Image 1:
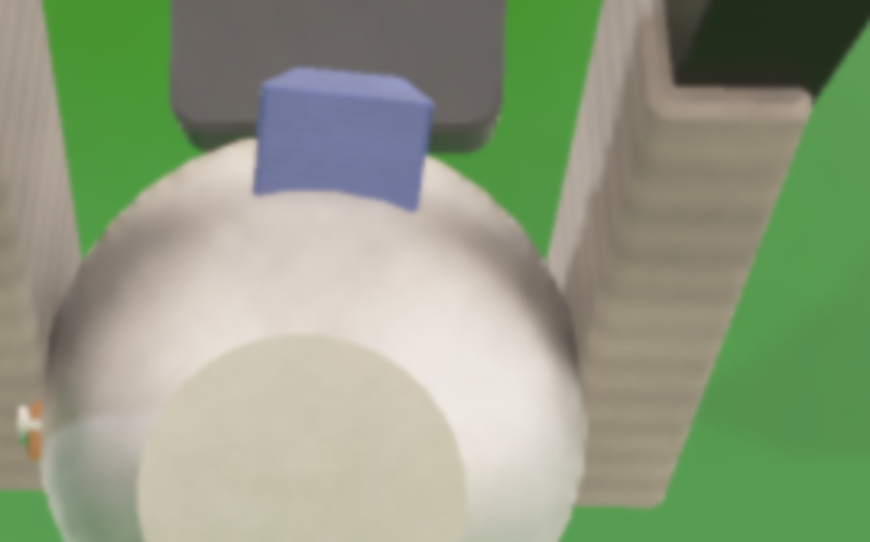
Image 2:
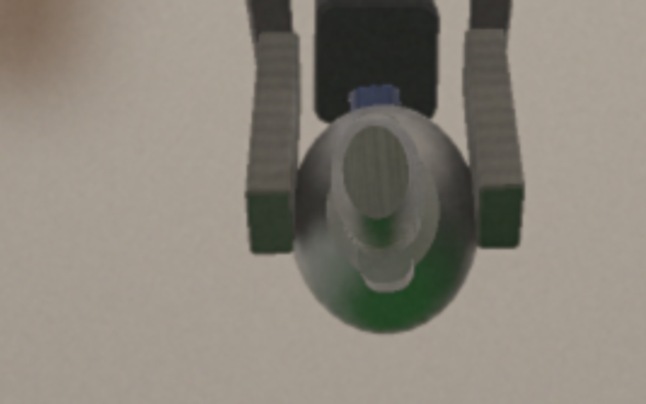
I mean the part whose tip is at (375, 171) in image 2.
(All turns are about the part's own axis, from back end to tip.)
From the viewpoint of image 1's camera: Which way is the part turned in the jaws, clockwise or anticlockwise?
clockwise

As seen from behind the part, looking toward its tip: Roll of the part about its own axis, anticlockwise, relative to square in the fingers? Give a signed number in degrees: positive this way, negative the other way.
-4

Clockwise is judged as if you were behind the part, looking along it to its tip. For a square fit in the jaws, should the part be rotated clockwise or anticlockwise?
anticlockwise
